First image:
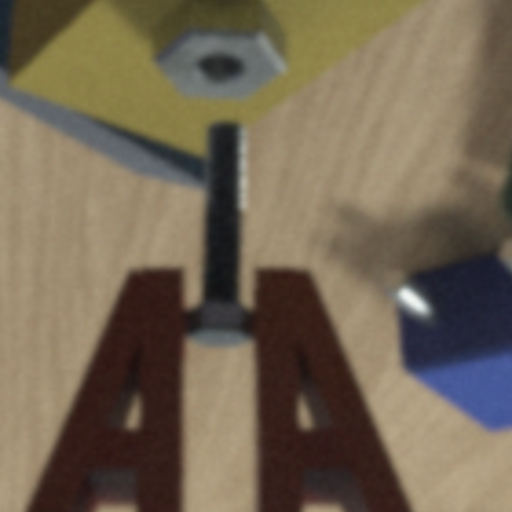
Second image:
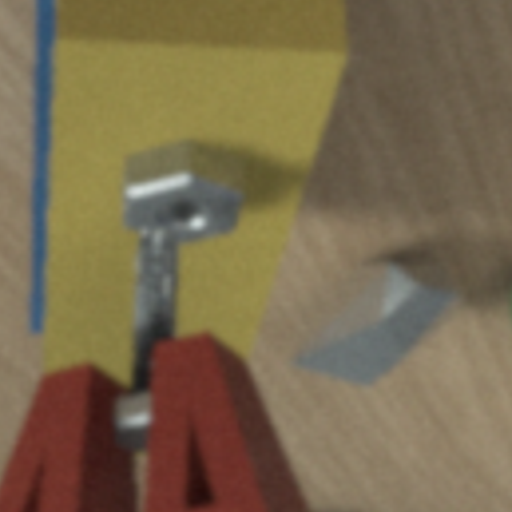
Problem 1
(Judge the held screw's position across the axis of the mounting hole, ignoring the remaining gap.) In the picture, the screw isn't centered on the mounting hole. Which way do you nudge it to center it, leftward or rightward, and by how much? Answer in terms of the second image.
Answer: Rightward, 2 mm
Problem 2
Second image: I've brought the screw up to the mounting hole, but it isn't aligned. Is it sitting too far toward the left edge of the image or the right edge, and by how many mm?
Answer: The left edge, 2 mm
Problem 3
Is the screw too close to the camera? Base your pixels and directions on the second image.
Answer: Yes.
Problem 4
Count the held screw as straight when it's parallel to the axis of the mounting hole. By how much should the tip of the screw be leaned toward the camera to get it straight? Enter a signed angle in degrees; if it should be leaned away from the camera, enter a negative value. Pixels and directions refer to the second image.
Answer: 7°
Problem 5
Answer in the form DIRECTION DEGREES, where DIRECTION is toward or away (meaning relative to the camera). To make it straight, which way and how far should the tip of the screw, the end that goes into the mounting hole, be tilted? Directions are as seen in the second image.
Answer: toward 7
